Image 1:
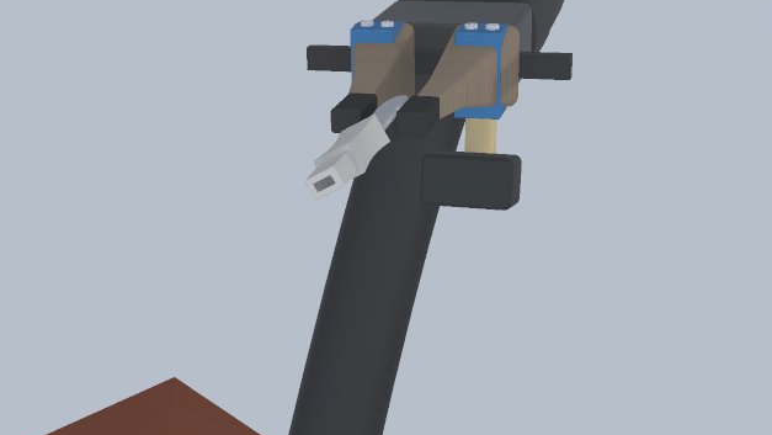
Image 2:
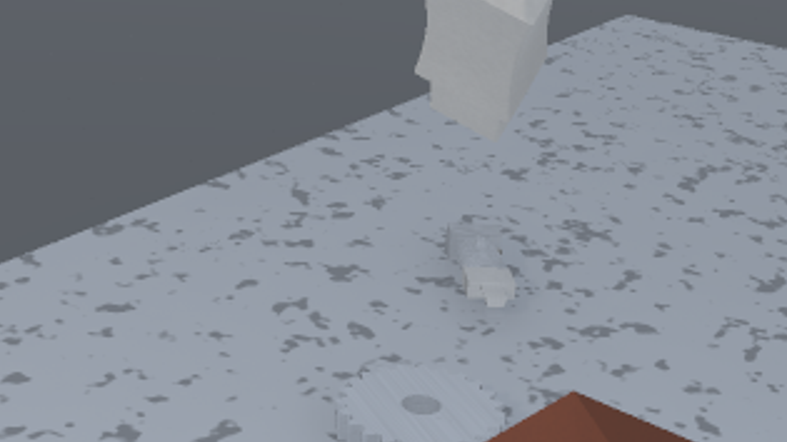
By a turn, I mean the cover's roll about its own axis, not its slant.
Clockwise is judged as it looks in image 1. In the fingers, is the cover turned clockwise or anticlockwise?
anticlockwise
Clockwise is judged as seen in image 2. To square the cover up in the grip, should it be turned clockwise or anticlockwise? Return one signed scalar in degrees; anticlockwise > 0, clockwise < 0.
+29
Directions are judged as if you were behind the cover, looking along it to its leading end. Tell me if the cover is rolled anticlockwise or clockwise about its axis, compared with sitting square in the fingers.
clockwise
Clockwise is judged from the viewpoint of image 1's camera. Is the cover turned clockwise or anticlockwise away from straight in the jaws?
anticlockwise
